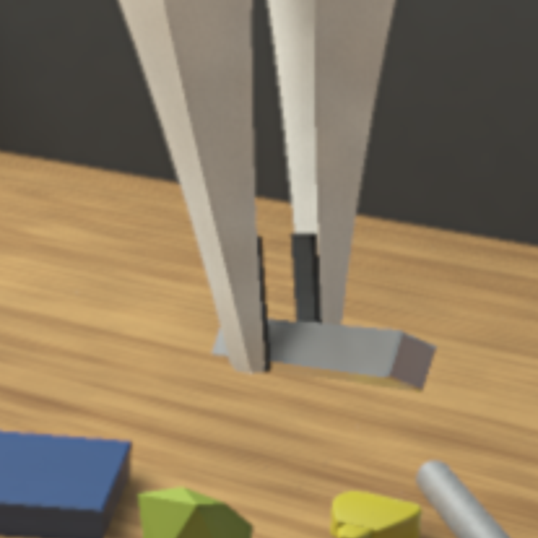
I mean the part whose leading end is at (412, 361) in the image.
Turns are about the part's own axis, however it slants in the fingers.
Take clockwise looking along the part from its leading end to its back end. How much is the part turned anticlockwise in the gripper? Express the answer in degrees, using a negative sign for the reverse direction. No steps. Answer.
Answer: -25

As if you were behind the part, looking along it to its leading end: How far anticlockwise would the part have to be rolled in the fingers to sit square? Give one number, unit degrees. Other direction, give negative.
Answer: -25

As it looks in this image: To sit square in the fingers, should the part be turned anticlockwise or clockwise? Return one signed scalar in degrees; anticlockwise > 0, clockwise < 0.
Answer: 25

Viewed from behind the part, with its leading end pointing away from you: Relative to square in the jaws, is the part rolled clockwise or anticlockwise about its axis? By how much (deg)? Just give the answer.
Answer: Anticlockwise, 25°

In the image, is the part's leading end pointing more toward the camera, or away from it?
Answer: Toward
